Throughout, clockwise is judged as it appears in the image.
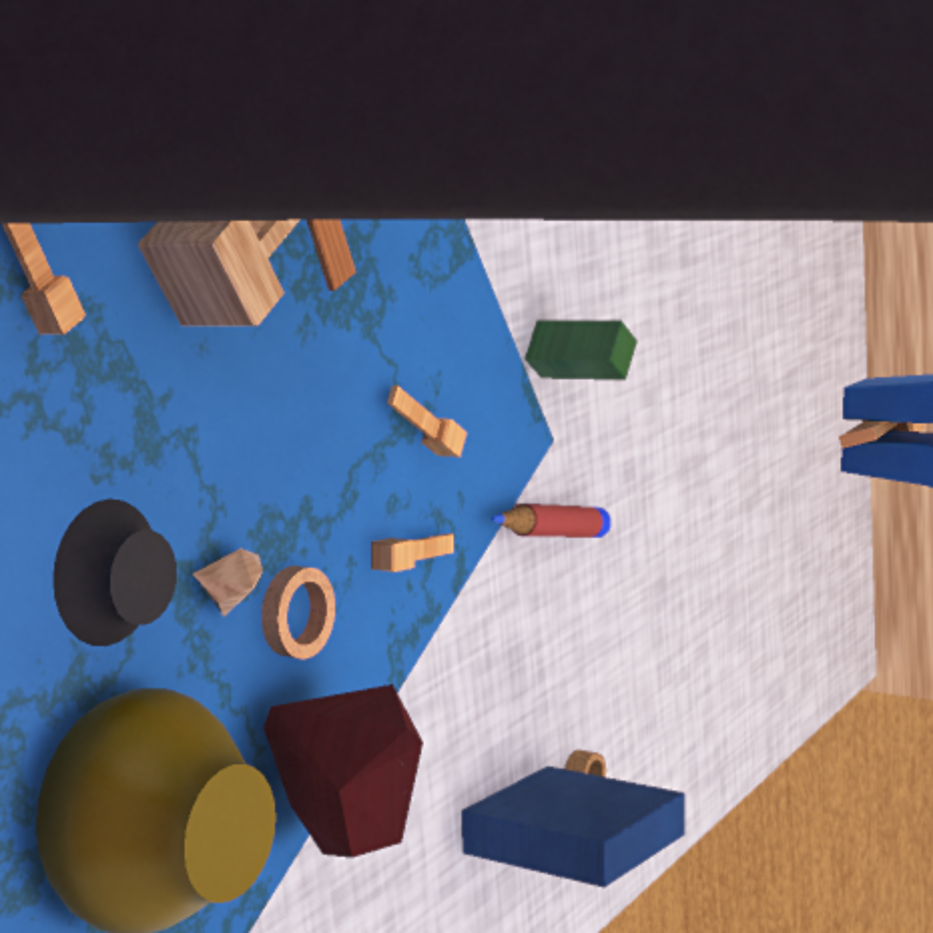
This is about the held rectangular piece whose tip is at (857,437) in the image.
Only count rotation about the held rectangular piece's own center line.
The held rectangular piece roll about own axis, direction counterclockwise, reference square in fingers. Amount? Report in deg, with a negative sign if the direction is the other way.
18.1
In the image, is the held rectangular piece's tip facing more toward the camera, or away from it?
toward
